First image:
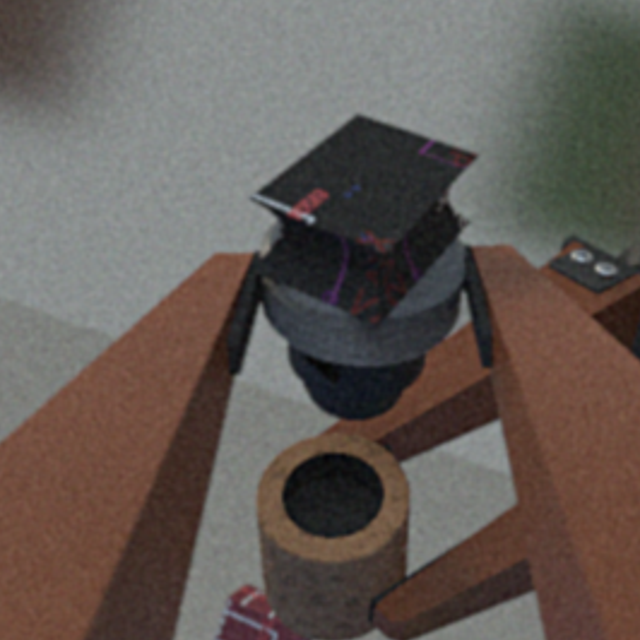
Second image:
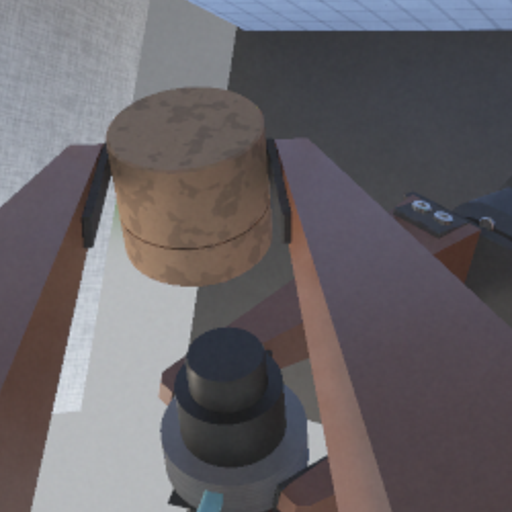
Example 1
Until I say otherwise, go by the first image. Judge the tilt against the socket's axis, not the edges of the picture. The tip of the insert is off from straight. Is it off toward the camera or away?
toward
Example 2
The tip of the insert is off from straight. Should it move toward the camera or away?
away
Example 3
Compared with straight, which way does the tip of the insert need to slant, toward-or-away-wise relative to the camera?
Away from the camera
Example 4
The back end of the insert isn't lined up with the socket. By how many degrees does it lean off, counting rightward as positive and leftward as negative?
+4°
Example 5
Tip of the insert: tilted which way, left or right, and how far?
4° to the left
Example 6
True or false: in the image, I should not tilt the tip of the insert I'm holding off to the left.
True
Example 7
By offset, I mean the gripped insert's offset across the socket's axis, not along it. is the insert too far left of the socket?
no
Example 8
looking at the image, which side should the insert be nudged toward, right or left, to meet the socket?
left
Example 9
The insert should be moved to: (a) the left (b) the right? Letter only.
a
